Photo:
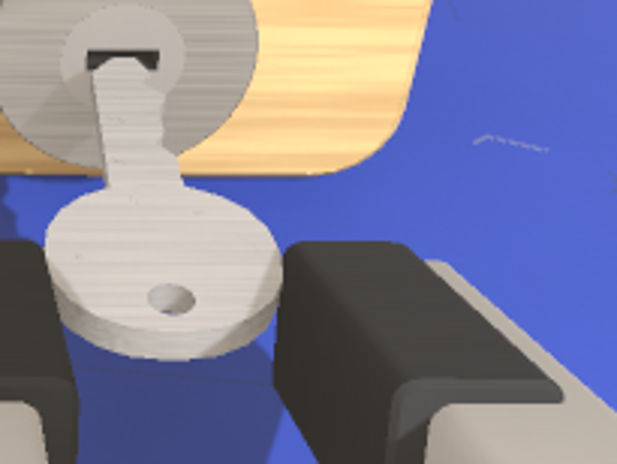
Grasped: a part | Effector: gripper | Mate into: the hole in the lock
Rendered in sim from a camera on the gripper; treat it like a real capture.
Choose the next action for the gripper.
It's lined up and straight, so guide it straight in.
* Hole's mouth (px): [122, 59]
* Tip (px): [123, 65]
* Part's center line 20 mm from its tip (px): [143, 176]
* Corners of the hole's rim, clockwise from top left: [87, 48], [160, 49], [157, 71], [85, 70]
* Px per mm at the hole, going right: 9.6
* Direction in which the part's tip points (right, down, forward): [-0.01, -0.65, 0.76]
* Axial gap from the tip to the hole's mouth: 1.4 mm
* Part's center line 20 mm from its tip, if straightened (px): [143, 176]
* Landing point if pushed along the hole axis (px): [122, 58]
